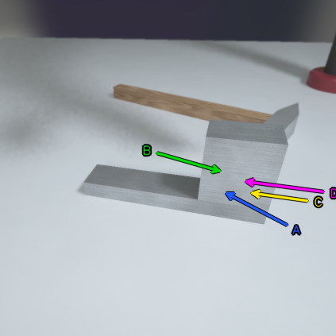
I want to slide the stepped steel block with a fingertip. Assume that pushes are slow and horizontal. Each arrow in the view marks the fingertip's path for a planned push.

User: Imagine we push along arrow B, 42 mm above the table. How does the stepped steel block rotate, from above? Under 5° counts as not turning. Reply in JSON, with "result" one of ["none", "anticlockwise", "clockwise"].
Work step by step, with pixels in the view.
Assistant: The push goes from [157, 153] to [219, 170].
In the view, it goes mostly right.
The center of mass is at [207, 176]. Projected to the push's height, it's at [210, 157].
The push's line passes below the center of mass.
Pushing right, below the center of mass, turns it counterclockwise.
Answer: {"result": "anticlockwise"}
